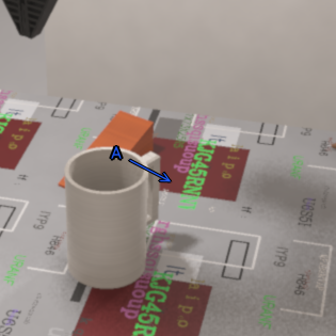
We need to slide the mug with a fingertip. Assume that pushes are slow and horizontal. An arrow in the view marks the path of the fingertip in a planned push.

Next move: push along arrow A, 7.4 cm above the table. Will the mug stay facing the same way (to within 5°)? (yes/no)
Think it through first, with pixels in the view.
The push goes from (129, 160) to (169, 180).
In the view, it goes mostly right.
The center of mass is at (111, 220). Projected to the push's height, it's at (111, 194).
The push's line passes above the center of mass.
Pushing right, above the center of mass, turns it clockwise.
Answer: no
